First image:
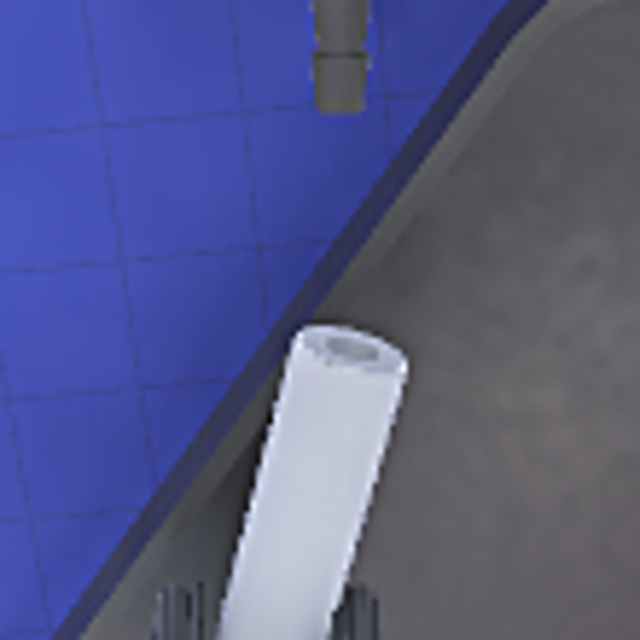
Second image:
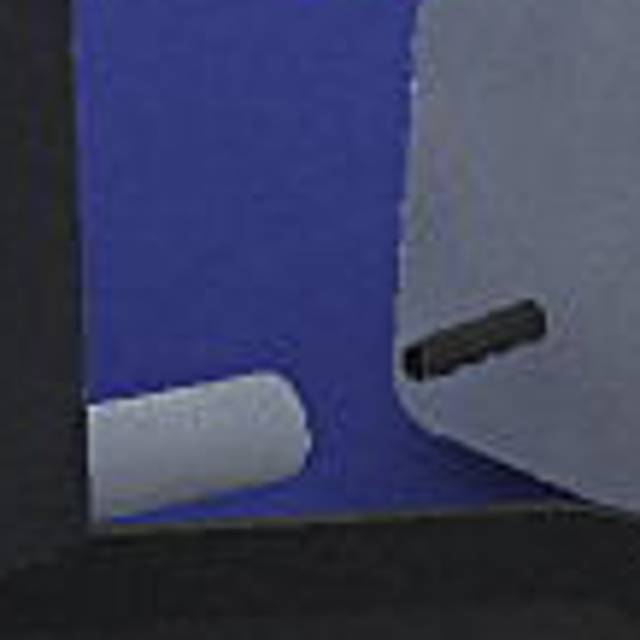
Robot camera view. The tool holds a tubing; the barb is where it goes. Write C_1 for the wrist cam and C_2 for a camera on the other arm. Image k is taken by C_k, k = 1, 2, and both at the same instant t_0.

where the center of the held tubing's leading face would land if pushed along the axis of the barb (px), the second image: [425, 370]
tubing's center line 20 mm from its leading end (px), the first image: [301, 529]
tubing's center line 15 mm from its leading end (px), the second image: [152, 451]
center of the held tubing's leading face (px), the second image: [280, 424]
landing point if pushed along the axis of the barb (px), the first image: [357, 108]
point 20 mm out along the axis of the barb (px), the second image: [290, 408]
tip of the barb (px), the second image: [414, 362]
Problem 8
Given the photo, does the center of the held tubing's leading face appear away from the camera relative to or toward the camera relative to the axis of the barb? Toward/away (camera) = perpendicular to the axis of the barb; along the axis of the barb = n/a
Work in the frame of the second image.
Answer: toward
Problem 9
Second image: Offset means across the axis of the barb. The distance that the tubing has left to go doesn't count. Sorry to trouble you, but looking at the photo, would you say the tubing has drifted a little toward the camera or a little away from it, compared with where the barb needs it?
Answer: toward
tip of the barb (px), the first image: [339, 109]
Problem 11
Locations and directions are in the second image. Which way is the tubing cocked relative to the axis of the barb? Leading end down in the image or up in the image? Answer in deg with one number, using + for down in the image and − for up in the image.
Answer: 7
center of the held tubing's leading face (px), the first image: [352, 348]
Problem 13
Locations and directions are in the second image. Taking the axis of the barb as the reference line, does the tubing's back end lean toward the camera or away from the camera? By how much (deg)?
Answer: 11° away
